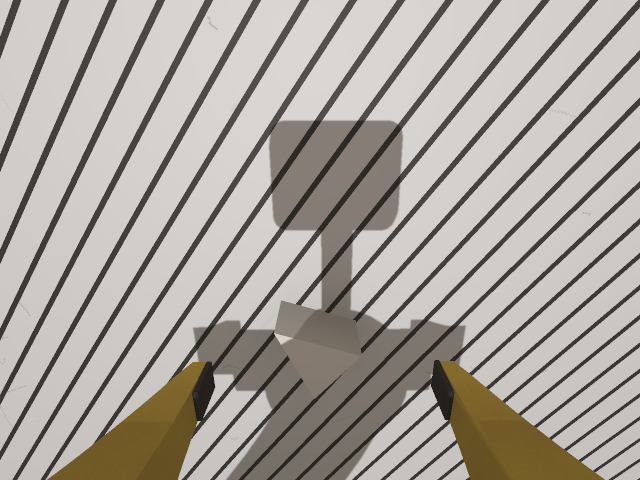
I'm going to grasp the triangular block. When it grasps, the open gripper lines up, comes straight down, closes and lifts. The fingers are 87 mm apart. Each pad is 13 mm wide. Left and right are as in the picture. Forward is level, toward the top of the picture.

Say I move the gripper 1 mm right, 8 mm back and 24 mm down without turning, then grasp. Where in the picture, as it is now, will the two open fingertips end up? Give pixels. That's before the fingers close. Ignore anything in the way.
[233, 351] and [417, 350]

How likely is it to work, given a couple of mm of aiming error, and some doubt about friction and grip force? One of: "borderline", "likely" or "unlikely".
borderline
